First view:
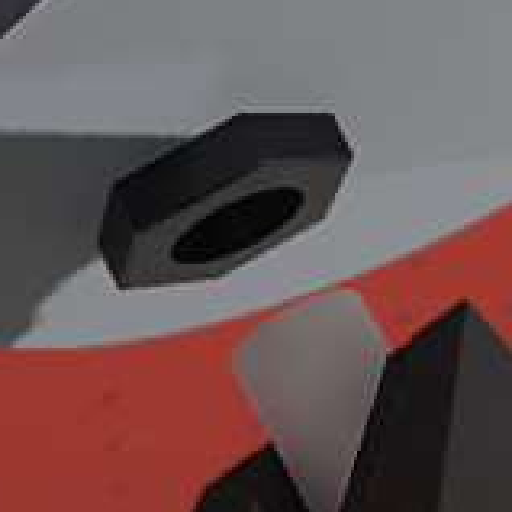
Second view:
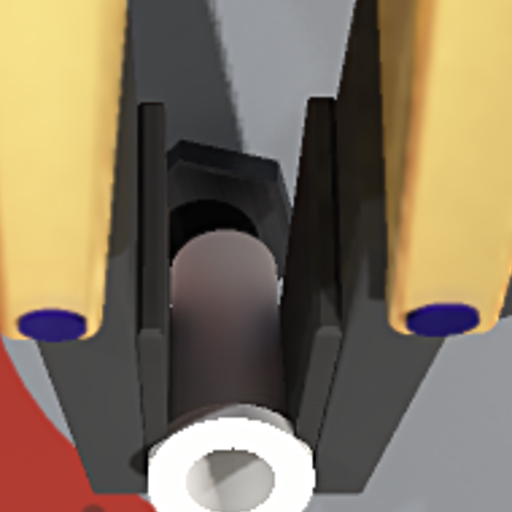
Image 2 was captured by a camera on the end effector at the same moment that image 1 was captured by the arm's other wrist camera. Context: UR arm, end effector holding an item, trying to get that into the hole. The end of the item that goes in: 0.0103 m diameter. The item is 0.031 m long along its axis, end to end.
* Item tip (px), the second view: [223, 274]
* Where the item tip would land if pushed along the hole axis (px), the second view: [226, 215]
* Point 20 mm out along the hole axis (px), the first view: [352, 457]
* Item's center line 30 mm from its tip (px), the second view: [230, 476]
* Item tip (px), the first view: [295, 329]
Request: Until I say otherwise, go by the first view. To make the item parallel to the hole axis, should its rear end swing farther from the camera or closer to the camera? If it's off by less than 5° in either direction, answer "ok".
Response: ok
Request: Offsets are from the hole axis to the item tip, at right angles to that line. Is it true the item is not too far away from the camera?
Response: Yes
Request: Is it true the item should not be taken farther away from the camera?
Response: No
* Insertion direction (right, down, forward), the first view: [-0.49, -0.82, 0.31]
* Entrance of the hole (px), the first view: [238, 226]
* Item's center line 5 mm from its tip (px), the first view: [327, 387]
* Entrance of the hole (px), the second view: [206, 244]
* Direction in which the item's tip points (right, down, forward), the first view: [-0.52, -0.79, 0.31]
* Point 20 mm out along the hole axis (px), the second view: [199, 361]
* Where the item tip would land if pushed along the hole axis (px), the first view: [235, 207]
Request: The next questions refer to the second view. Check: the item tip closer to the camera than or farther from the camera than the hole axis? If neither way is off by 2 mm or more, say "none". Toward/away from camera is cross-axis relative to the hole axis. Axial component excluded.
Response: Closer
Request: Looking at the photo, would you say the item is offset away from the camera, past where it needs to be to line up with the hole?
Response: No
